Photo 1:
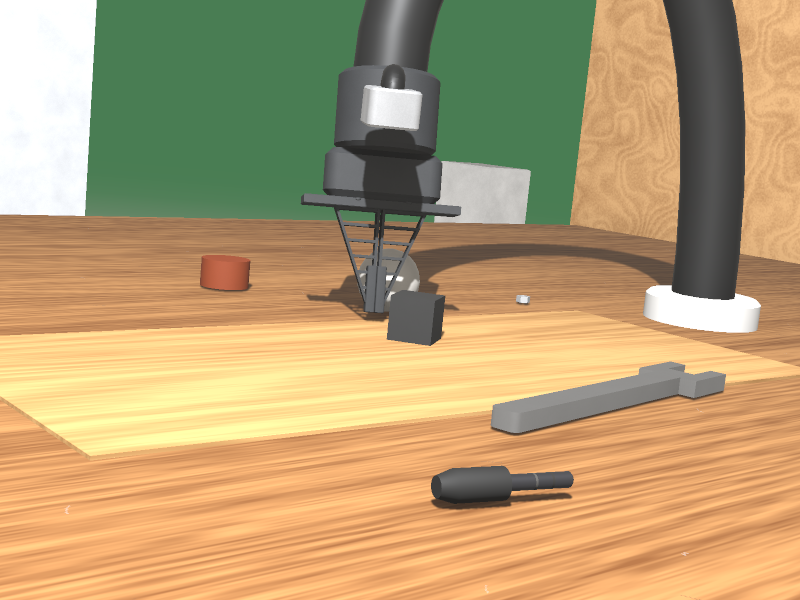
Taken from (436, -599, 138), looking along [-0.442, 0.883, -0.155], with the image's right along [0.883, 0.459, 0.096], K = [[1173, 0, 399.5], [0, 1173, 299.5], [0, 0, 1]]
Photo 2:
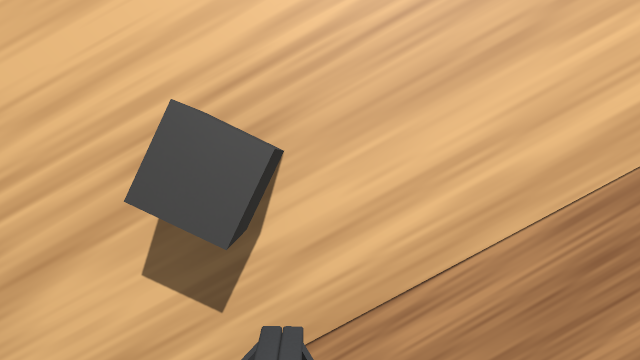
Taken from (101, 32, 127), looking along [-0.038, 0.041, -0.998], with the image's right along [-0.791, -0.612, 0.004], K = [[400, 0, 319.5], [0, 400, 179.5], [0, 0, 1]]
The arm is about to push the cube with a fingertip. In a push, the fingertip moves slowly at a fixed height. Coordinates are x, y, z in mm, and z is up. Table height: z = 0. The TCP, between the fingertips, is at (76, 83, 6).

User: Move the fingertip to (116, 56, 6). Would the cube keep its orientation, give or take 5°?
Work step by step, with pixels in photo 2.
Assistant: The push goes from (282, 337) to (230, 189).
In photo 2, it goes mostly up.
The center of mass is at (213, 173). Projected to the push's height, it's at (220, 172).
The push's line passes through the center of mass.
Pushing up, through the center of mass, slides it with almost no turn.
Answer: Yes

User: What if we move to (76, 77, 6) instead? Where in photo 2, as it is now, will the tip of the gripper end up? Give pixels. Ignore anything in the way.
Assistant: (295, 321)
